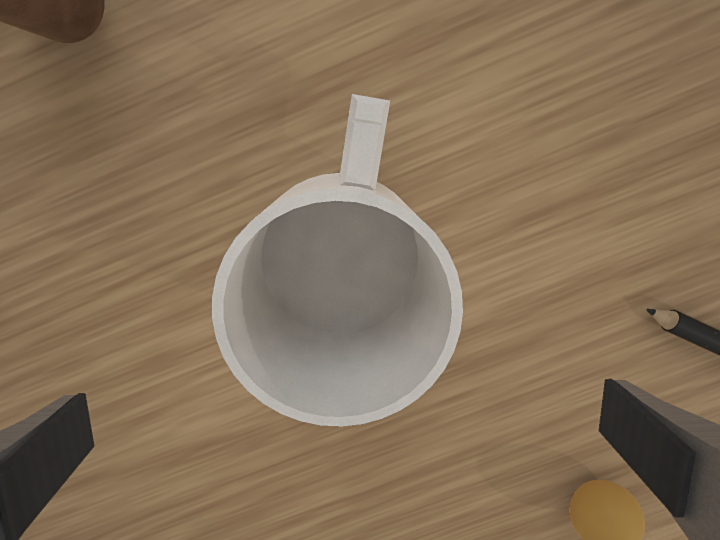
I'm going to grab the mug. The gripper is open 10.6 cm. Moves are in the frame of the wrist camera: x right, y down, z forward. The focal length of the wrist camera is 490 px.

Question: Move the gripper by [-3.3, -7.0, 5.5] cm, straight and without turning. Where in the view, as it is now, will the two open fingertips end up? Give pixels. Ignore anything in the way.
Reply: [81, 145] and [413, 140]

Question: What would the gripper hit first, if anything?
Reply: Nothing

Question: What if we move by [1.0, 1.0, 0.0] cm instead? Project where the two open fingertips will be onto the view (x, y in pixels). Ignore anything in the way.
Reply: [140, 465] and [648, 449]

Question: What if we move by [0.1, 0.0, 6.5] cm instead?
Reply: [198, 360] and [509, 352]
